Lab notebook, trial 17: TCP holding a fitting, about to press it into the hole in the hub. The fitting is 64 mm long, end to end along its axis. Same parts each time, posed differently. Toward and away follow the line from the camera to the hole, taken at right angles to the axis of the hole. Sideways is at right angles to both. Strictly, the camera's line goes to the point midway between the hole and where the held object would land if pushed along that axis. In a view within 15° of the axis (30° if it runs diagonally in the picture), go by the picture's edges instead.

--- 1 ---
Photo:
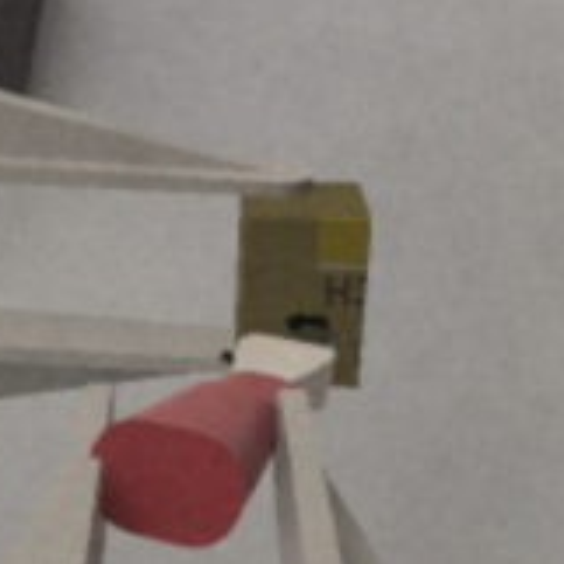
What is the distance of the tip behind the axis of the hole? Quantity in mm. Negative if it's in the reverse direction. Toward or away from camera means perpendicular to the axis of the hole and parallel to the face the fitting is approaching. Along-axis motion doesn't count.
-6
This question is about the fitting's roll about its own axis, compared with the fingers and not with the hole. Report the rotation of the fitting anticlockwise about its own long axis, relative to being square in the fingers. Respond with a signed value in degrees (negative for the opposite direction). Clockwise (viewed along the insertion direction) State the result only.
-7
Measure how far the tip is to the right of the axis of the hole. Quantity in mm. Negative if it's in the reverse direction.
1
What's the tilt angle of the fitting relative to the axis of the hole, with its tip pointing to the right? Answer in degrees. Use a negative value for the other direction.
13

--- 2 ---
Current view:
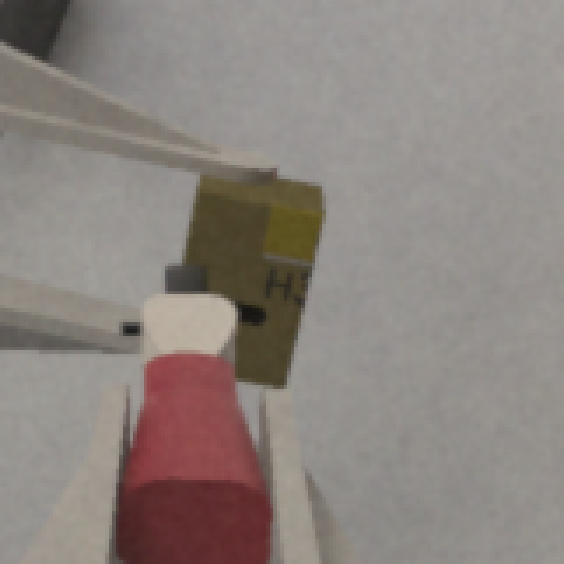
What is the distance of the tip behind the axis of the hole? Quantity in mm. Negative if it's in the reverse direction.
-8
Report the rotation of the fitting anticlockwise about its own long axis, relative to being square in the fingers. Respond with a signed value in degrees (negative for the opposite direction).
0
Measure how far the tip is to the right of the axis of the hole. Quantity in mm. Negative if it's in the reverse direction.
-8
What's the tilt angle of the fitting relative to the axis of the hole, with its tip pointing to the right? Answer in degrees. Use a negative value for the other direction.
-5

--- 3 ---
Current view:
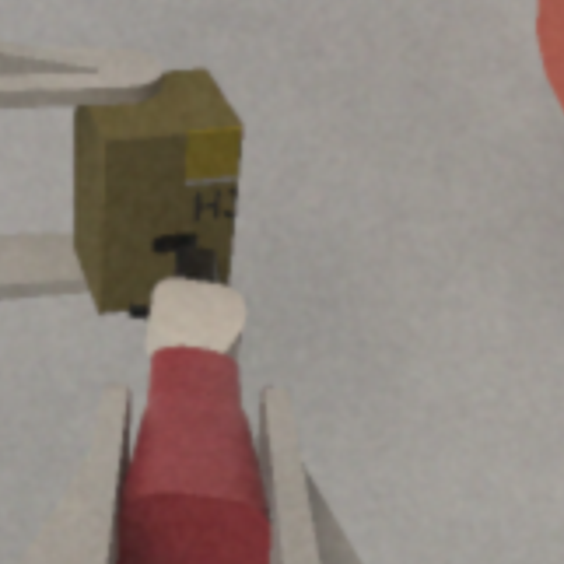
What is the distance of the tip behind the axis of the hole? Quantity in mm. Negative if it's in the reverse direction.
2
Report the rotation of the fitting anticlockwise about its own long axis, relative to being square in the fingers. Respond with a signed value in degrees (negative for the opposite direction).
-7
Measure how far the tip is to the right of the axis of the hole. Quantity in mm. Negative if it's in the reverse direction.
2
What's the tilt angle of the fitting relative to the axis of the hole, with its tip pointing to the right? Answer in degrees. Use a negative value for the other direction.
10

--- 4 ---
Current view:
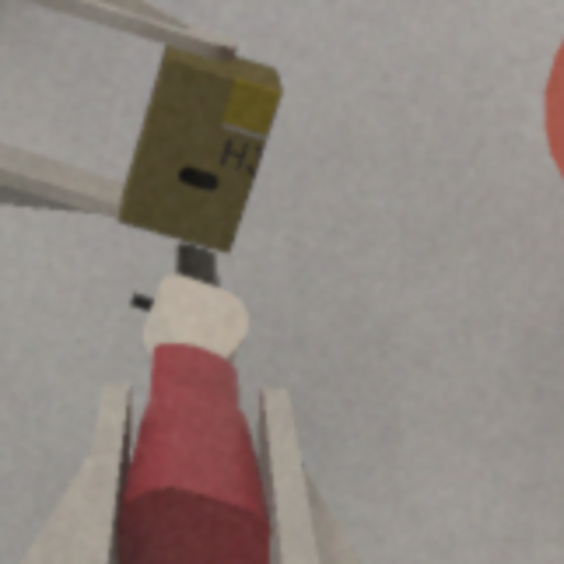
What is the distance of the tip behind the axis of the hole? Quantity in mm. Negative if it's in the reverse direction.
1
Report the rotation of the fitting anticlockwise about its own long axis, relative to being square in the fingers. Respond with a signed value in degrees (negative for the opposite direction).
-18
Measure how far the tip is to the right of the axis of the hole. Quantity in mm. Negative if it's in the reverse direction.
0
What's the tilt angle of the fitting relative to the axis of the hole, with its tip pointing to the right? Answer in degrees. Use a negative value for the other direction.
0
